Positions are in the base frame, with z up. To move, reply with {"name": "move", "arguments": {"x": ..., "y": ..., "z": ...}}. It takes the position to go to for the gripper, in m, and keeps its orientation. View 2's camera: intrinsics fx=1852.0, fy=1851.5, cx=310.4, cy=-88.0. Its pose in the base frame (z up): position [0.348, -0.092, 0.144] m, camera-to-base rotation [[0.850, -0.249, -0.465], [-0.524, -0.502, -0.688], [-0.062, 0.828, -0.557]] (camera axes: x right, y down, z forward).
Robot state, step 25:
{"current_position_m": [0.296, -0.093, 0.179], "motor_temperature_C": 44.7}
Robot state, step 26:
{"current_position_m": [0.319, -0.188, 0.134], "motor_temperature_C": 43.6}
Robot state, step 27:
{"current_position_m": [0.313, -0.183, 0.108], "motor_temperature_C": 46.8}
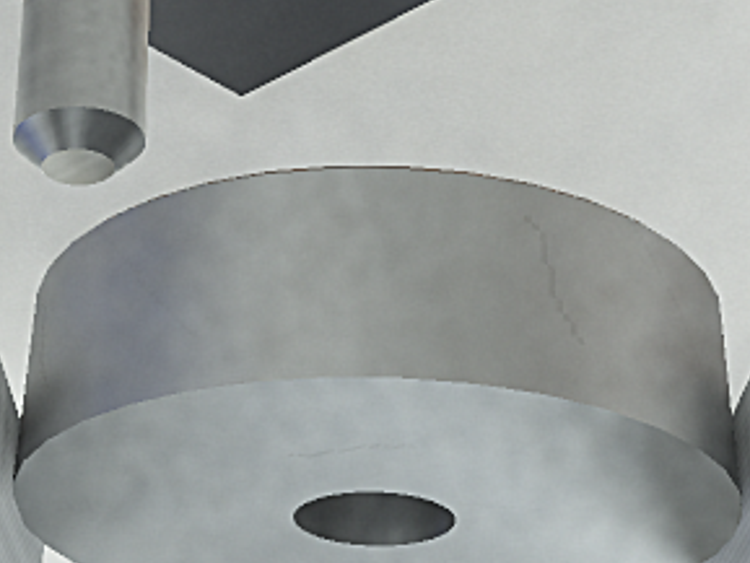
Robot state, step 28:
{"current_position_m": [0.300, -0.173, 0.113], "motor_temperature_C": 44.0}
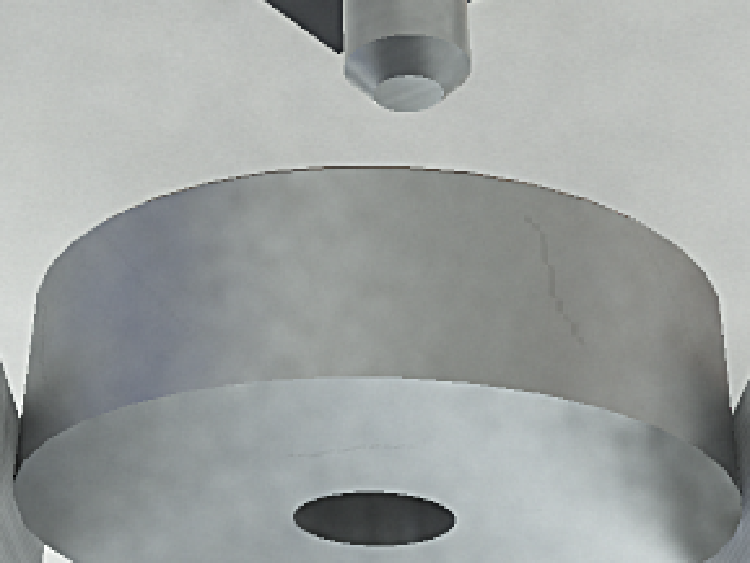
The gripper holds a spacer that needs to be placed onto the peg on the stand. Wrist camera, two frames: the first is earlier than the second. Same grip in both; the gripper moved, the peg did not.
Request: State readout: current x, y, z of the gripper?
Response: [0.300, -0.173, 0.113]
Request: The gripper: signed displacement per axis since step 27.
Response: [-0.013, 0.010, 0.005]
